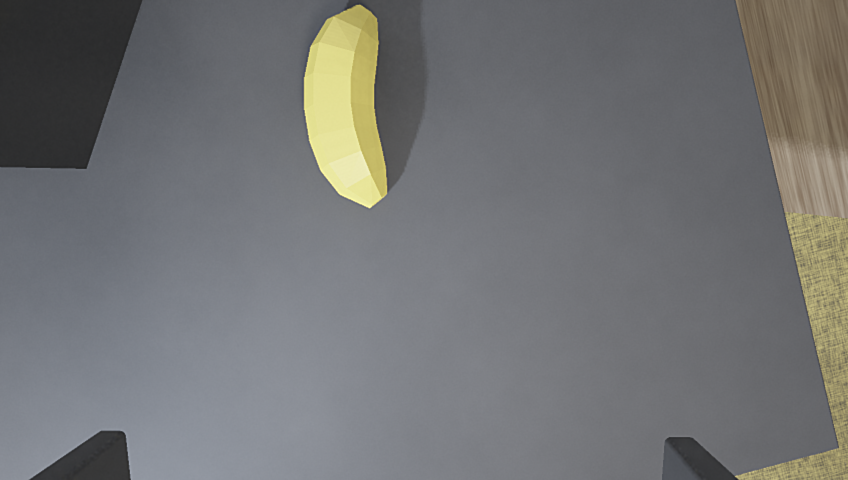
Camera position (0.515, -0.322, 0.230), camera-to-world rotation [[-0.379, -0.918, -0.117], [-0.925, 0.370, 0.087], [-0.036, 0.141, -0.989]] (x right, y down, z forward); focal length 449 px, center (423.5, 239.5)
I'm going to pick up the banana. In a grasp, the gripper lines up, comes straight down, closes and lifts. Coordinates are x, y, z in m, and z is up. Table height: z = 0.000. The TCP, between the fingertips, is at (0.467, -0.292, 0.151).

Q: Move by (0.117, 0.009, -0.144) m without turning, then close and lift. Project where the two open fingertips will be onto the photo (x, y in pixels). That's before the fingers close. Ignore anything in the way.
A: (206, 74) and (418, 70)

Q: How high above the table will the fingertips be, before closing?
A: 0.007 m

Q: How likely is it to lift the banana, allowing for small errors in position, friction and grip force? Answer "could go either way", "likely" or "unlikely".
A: likely
